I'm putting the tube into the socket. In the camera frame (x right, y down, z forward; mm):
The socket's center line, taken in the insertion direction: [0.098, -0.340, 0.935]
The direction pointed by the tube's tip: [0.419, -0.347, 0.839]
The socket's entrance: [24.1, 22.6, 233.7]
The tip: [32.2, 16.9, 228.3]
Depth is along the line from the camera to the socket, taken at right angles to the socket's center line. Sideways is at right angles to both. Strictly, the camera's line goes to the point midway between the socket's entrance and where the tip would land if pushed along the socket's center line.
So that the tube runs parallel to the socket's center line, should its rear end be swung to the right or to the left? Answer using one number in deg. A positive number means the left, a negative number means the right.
-19.3
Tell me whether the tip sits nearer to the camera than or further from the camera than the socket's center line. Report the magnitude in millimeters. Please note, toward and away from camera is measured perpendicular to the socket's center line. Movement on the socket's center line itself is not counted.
Nearer, 6.5 mm
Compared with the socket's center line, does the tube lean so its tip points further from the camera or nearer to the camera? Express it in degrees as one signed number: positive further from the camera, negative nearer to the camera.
-0.9
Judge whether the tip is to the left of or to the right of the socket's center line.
Right
